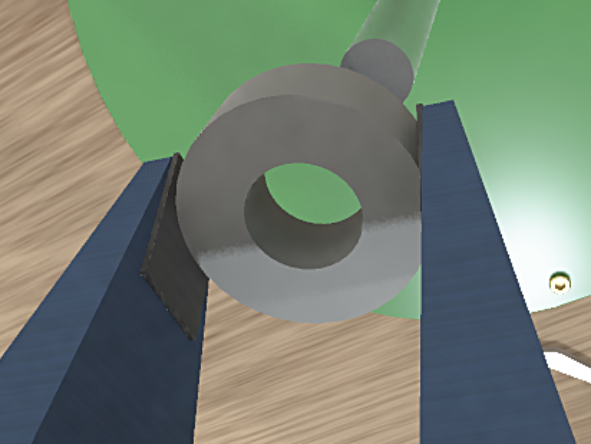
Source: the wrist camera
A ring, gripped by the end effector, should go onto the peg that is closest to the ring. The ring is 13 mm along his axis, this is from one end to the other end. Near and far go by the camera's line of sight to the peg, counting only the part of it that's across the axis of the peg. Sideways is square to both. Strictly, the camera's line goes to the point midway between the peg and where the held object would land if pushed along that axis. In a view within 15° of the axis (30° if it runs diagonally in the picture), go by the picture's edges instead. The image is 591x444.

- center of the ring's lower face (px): (318, 176)
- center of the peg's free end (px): (376, 76)
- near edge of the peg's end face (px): (392, 43)
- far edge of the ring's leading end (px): (277, 263)
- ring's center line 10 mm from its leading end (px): (307, 206)
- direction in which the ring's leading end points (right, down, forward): [0.05, -0.50, 0.87]
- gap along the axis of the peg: 13.0 mm
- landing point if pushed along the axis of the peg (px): (335, 141)
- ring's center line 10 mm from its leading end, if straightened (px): (303, 207)

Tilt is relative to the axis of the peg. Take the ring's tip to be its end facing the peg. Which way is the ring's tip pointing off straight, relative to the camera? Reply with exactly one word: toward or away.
away

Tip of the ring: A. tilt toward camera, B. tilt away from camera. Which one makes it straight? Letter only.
A

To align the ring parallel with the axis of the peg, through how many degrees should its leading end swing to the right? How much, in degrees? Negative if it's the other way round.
3

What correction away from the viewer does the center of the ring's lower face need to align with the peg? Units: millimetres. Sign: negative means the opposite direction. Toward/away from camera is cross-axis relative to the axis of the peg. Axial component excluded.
-13.2
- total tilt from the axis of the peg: 4°
